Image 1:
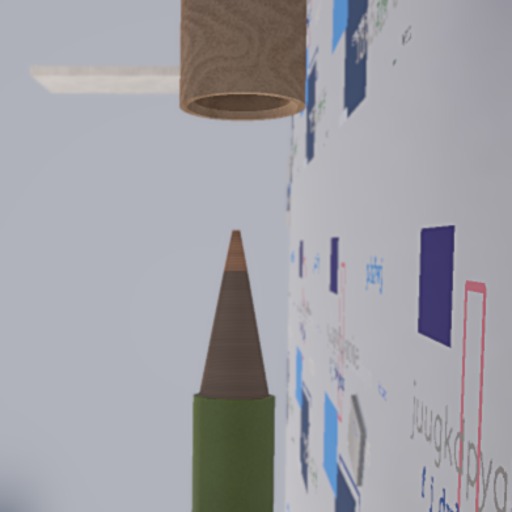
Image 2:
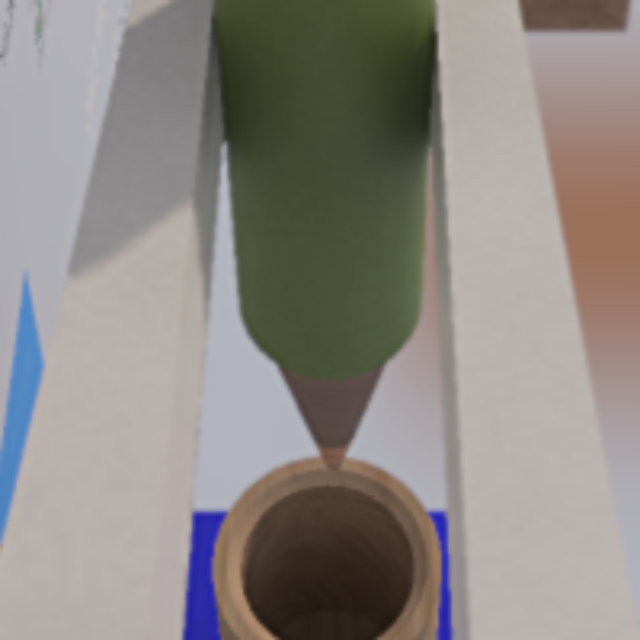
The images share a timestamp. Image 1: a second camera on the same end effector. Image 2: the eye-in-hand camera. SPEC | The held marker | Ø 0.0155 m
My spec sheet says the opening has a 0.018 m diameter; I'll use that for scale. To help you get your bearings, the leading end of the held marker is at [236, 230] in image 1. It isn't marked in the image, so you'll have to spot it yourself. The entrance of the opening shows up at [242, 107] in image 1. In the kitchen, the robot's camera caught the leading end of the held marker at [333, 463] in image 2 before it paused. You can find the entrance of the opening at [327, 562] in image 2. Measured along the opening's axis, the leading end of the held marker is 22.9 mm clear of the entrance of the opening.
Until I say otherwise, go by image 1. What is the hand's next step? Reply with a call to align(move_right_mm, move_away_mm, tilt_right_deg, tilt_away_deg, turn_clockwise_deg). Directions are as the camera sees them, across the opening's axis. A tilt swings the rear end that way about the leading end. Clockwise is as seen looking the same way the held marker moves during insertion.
align(0.8, 0.1, 0, 0, 0)
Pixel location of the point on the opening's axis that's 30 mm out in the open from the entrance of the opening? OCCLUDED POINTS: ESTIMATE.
[240, 268]
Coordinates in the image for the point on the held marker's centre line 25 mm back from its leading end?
[234, 363]
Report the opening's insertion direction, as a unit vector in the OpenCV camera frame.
[0.01, -1.00, -0.02]
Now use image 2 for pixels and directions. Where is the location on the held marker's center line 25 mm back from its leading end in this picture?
[331, 331]
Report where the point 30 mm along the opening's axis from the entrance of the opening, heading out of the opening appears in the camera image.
[323, 427]
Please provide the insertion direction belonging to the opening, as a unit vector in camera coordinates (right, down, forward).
[0.00, 0.67, 0.74]
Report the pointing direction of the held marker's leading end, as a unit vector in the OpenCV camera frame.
[0.00, 0.67, 0.74]
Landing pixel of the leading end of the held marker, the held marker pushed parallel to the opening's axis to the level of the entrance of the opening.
[335, 563]
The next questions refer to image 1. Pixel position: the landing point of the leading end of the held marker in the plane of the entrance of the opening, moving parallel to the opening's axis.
[237, 107]
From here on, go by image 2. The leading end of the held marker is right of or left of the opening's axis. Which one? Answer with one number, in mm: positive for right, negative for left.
0.8
